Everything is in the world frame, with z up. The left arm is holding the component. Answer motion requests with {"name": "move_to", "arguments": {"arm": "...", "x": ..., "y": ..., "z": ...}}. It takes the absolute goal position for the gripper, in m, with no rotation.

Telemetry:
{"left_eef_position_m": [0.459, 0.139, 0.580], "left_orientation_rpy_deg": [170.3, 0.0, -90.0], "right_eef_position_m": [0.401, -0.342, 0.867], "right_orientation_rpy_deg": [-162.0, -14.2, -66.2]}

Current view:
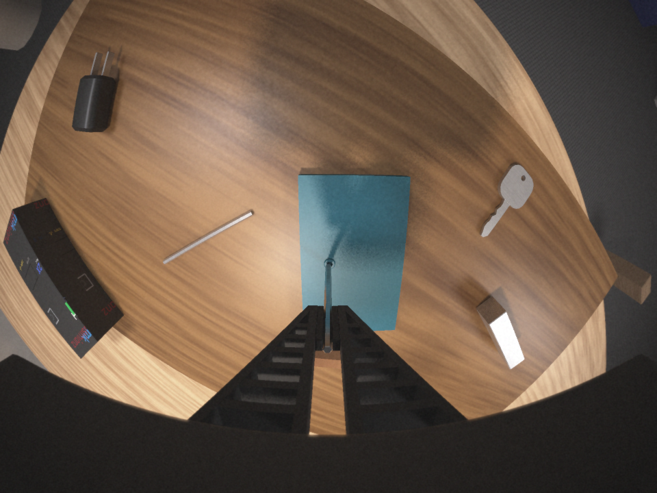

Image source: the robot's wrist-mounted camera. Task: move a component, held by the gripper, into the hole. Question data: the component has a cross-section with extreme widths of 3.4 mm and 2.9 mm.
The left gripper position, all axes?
[0.459, 0.139, 0.580]
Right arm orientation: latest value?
[-162.0, -14.2, -66.2]
